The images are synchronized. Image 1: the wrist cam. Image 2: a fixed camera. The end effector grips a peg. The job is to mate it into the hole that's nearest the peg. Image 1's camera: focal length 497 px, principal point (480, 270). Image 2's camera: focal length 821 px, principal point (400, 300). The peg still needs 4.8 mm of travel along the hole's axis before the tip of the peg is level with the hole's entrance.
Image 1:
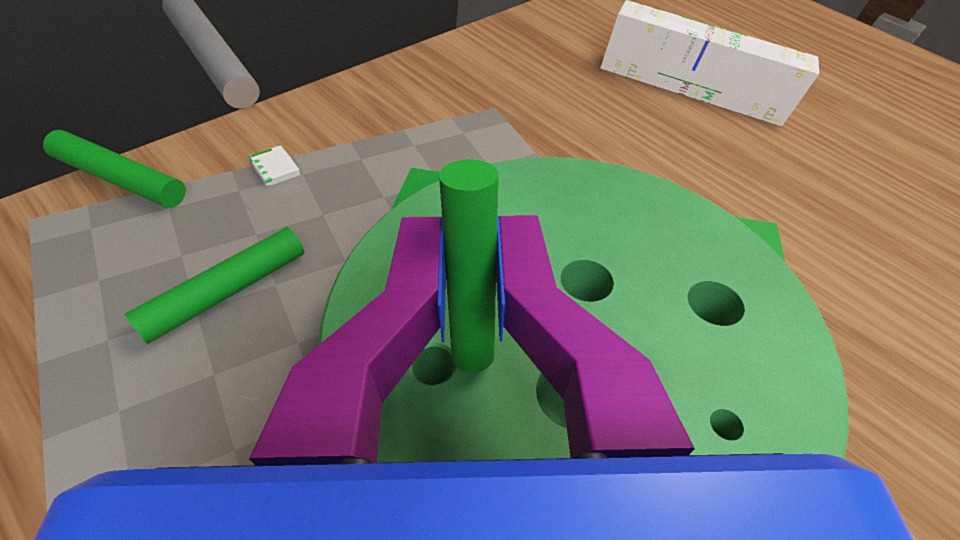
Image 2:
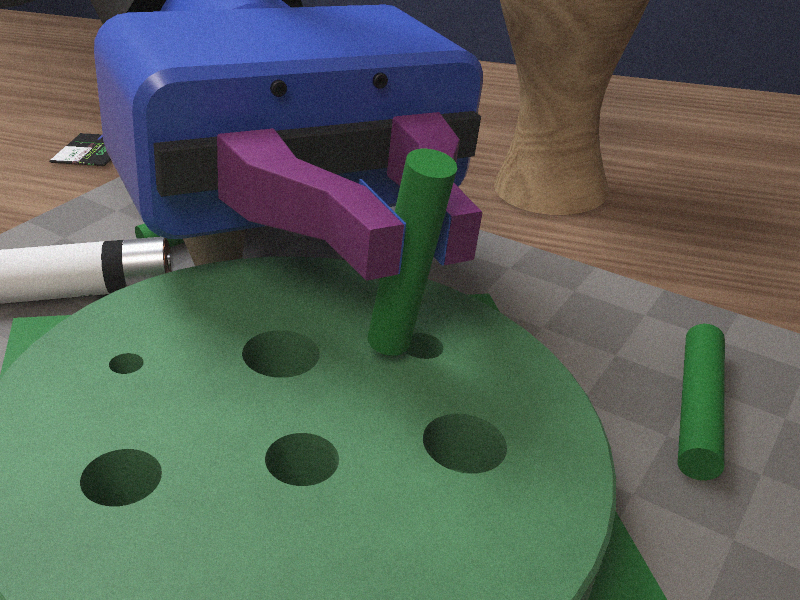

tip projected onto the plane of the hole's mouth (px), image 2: (387, 352)
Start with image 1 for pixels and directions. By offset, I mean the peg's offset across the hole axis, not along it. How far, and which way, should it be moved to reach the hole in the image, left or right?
12 mm left
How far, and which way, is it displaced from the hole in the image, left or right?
12 mm right
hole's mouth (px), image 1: (433, 363)
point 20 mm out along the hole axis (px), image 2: (430, 290)
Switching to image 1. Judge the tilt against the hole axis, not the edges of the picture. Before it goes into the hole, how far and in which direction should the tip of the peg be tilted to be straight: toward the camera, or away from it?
9° away from the camera
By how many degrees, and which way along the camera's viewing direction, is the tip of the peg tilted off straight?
9° toward the camera
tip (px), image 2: (388, 339)
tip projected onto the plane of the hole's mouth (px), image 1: (473, 362)
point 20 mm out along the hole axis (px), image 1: (428, 329)
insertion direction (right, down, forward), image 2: [-0.10, 0.83, 0.56]
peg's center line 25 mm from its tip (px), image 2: (403, 278)
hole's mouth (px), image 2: (422, 343)
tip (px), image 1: (472, 355)
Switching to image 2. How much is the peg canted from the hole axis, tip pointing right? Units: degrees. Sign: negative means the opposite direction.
-5
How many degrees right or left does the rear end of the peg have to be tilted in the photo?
5° left.
